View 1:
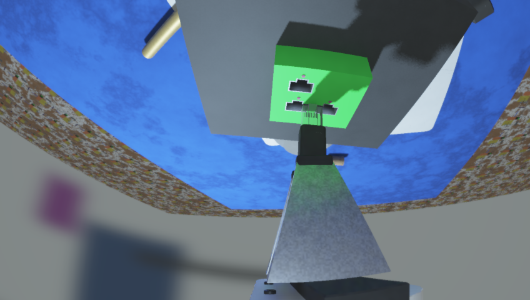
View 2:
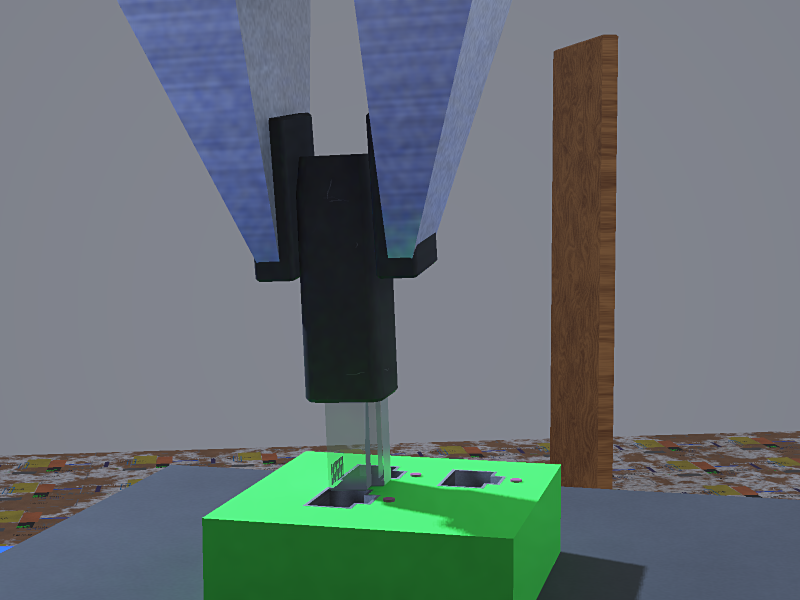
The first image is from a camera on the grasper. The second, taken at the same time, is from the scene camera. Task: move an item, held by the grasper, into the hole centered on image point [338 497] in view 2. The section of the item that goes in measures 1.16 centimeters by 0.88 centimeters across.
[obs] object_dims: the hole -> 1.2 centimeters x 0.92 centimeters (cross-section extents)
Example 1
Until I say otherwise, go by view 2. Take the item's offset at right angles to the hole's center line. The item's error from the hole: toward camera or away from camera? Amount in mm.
Away from camera, 8.9 mm.

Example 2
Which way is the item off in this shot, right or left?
It's off to the right.

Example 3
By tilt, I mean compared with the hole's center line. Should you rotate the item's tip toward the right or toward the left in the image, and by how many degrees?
Toward the left, 2°

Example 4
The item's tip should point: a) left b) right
a
